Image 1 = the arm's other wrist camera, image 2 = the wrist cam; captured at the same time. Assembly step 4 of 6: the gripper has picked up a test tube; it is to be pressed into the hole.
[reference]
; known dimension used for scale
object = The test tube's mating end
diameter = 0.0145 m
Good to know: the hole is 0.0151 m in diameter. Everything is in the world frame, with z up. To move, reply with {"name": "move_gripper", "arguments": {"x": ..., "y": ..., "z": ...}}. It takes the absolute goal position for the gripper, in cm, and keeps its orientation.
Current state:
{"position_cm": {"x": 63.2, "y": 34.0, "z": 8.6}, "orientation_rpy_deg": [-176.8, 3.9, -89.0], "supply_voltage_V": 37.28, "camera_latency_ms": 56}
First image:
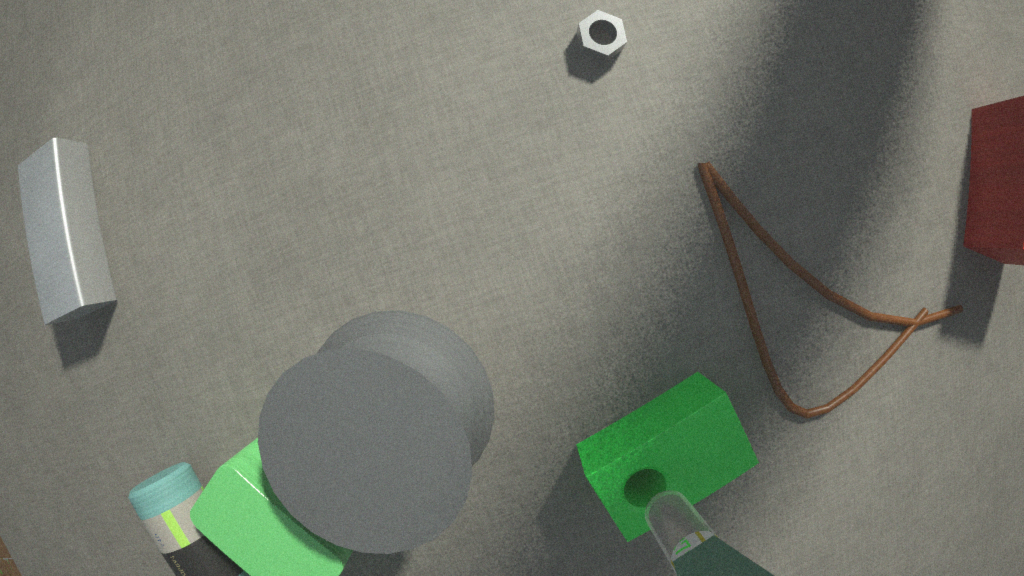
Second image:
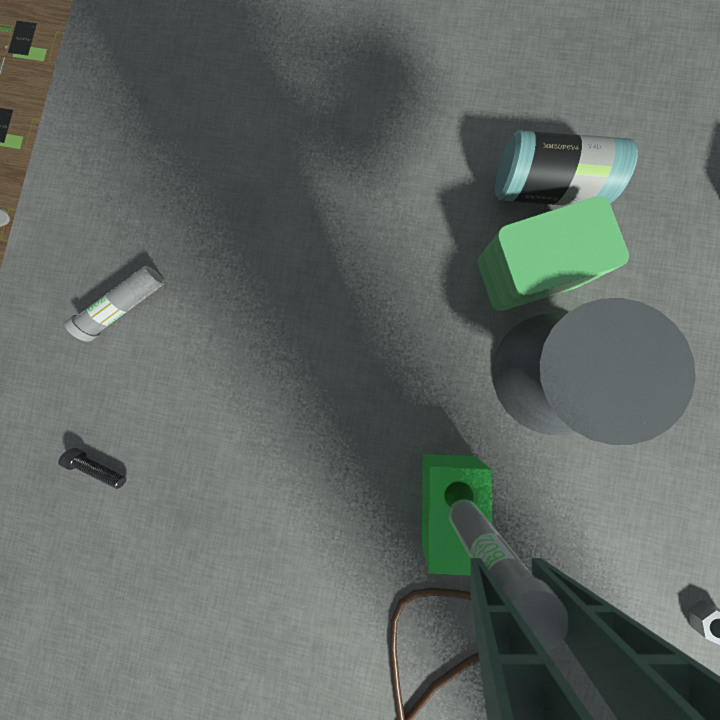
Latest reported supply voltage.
37.28 V
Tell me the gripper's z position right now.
8.6
